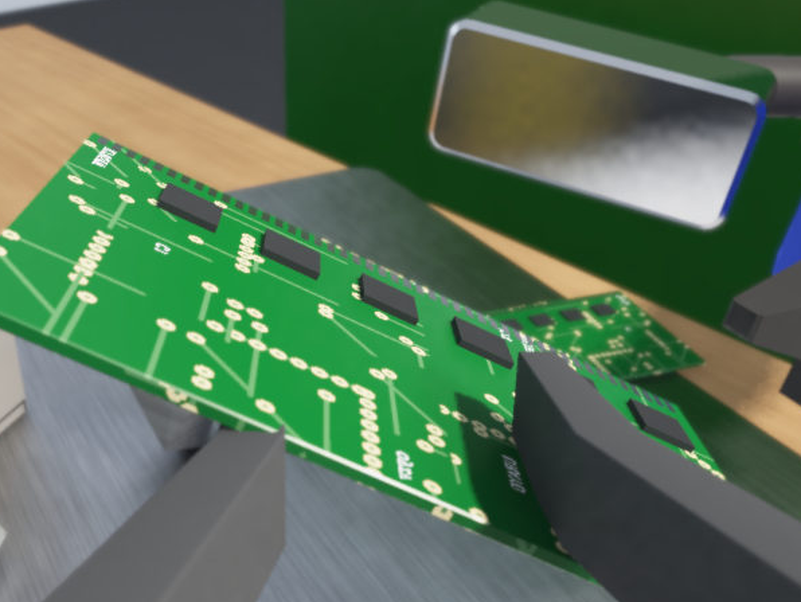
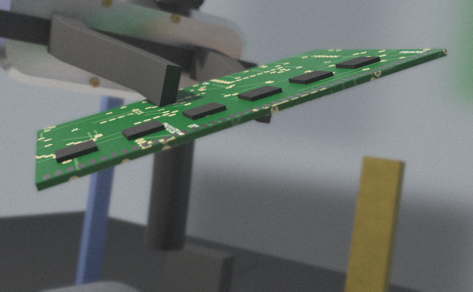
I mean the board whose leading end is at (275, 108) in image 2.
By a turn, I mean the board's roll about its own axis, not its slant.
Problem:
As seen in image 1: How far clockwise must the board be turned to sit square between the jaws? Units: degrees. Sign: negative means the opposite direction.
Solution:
-25
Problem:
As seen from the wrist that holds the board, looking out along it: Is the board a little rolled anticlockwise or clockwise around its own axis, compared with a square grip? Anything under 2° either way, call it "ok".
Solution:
Clockwise
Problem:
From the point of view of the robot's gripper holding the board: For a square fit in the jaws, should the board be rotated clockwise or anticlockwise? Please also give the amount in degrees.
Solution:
25° anticlockwise
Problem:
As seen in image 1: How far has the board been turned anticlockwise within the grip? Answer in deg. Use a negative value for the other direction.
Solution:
-25
